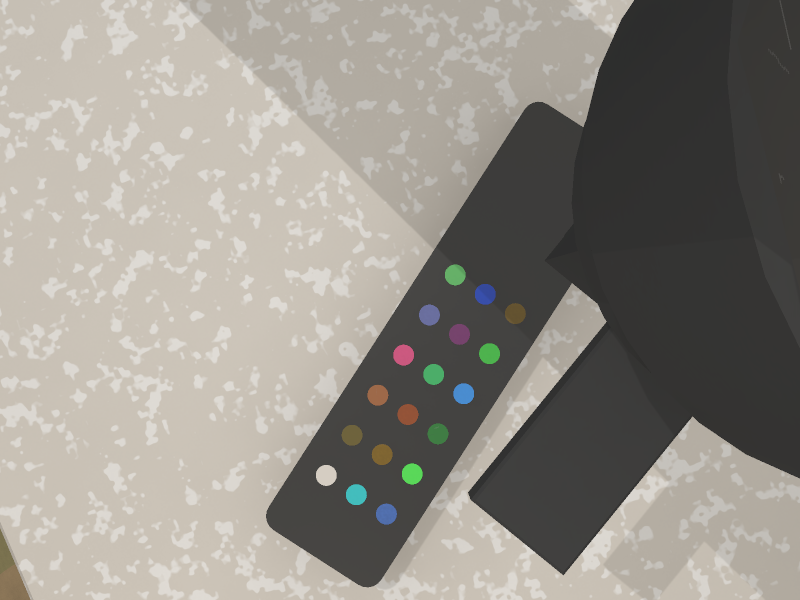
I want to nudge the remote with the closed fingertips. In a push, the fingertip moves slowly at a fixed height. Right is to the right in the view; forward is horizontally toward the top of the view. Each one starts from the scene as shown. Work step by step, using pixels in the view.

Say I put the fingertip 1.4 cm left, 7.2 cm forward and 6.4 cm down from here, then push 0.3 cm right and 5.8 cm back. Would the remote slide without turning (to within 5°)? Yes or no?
Center of mass: (451, 343)
Path: (527, 50) to (536, 220)
Looking along the push, its line passes 3.1 cm left of the center of mass.
Pushing on the left turns it clockwise.
Answer: No

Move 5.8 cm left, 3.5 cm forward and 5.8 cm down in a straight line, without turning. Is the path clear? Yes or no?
Path of the gripper's tip: (615, 247) to (398, 154)
Height above the table: 7.8 cm to 2.0 cm
Nothing is in the way.
Answer: Yes

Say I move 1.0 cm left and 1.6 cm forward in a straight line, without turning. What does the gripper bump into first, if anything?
Path of the gripper's tip: (615, 247) to (578, 187)
Height above the table: 7.8 cm to 7.8 cm
Nothing is in the way.
Answer: Nothing

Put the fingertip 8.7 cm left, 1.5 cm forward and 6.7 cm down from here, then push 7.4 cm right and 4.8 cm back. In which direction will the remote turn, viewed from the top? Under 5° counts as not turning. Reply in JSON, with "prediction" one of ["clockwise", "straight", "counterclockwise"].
Center of mass: (451, 343)
Path: (312, 217) to (526, 356)
Looking along the push, its line passes 1.0 cm left of the center of mass.
Pushing on the left turns it clockwise.
Answer: {"prediction": "clockwise"}

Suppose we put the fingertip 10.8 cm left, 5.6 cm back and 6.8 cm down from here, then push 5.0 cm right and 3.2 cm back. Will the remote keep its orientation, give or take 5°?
Center of mass: (451, 343)
Path: (253, 421) to (398, 513)
Looking along the push, its line passes 6.0 cm right of the center of mass.
Pushing on the right turns it counterclockwise.
Answer: No
